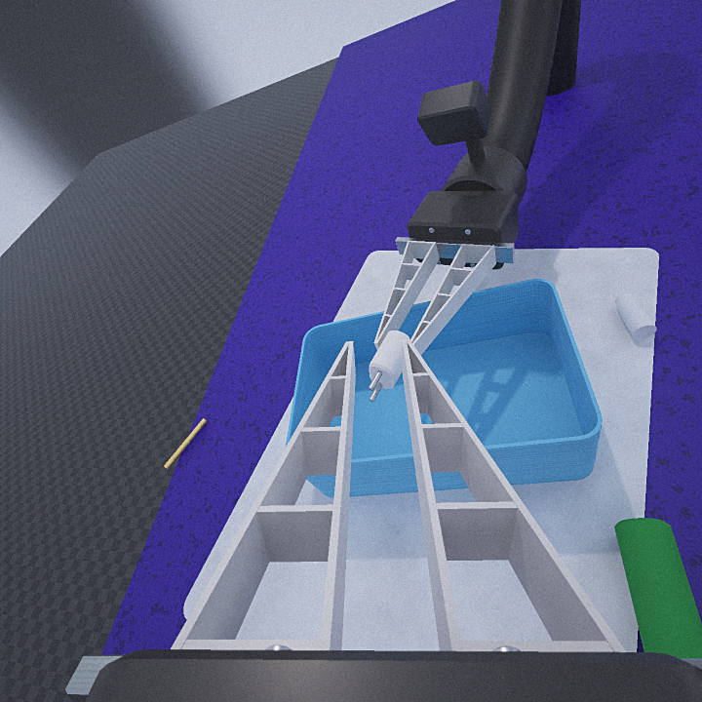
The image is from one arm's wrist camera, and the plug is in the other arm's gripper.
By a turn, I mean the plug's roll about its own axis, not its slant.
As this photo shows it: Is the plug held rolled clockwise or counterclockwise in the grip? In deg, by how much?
Clockwise, 17 degrees
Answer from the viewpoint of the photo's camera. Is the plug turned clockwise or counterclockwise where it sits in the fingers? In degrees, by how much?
Clockwise, 17 degrees
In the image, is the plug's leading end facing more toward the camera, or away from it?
Toward
